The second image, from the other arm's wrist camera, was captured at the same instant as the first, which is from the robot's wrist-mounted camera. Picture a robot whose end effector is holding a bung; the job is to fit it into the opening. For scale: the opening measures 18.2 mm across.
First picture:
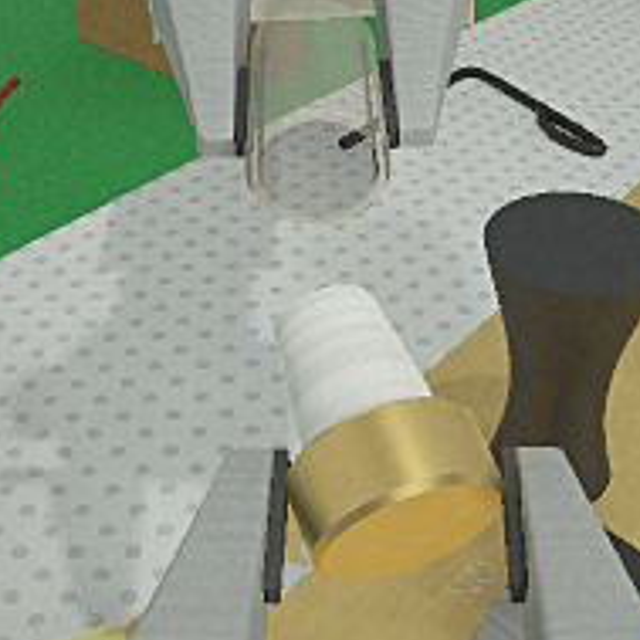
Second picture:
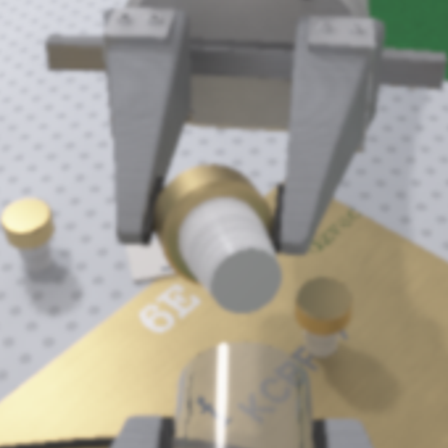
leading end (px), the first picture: (324, 319)
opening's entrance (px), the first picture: (318, 170)
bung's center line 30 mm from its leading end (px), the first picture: (405, 518)
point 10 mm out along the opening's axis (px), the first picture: (319, 213)
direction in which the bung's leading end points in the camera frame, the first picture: [-0.33, -0.74, 0.59]
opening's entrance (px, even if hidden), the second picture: (244, 388)
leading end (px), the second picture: (246, 281)
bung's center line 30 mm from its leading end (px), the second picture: (209, 218)
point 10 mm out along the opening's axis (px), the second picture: (245, 346)
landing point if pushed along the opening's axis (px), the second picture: (244, 396)
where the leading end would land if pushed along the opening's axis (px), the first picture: (318, 180)
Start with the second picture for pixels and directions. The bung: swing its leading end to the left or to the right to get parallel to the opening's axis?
left
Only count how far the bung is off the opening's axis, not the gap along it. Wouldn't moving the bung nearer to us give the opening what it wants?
Yes
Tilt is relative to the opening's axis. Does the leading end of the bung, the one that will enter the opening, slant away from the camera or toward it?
toward
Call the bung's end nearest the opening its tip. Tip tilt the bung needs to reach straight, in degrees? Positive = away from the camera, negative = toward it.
+12°
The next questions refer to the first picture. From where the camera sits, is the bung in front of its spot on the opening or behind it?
behind
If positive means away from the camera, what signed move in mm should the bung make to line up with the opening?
-1.9 mm
